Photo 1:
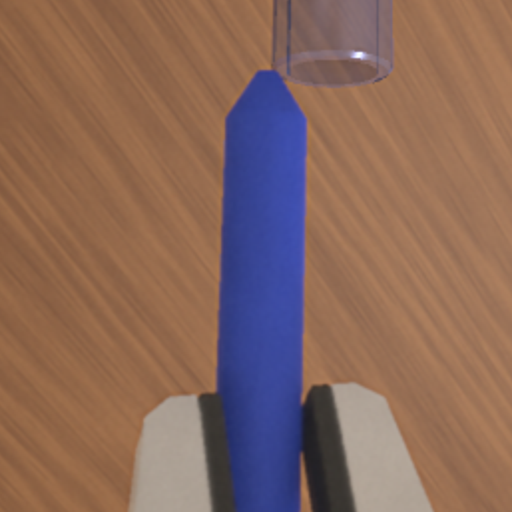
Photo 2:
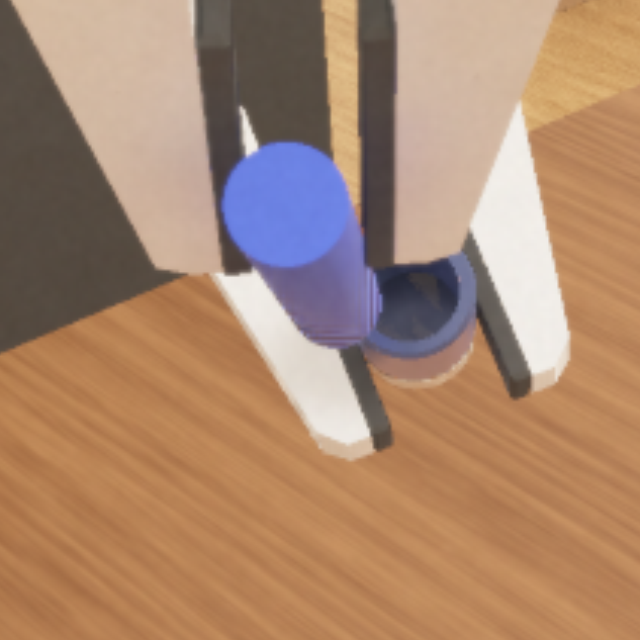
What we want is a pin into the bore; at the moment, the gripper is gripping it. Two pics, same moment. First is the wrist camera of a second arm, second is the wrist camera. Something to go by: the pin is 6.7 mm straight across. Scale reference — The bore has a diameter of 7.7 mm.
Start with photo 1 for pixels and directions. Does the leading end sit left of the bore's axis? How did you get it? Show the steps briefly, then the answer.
Leading end at (267, 72), bore at (332, 72)
Gap along the axis ≈ 0.2 mm
Pushed straight in, it lands at (267, 70)
Its miss has a component of 65.1 px left
Scale that way ≈ 11.99 px/mm
Offset = 65.1 / 11.99 = 5.4 mm
Answer: Yes

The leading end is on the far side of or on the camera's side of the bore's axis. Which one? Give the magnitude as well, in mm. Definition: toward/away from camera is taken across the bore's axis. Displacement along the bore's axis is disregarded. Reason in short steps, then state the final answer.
Leading end at (267, 72), bore at (332, 72)
Gap along the axis ≈ 0.2 mm
Pushed straight in, it lands at (267, 70)
Its miss has a component of 0.7 px towards the camera
Scale that way ≈ 3.33 px/mm
Offset = 0.7 / 3.33 = 0.2 mm
Answer: Camera's side, 0.2 mm

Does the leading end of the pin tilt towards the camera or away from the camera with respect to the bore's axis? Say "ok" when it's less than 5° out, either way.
ok
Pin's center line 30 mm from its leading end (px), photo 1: (257, 448)
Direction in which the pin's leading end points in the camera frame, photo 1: [-0.02, -0.96, 0.29]
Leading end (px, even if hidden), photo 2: (338, 310)
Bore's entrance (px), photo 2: (408, 290)
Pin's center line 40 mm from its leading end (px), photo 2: (292, 217)
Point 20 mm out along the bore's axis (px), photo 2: (399, 245)
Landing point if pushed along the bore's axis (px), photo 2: (338, 310)

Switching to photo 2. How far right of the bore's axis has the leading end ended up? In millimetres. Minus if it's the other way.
-5.2

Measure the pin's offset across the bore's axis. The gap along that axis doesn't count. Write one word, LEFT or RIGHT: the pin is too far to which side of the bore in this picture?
LEFT
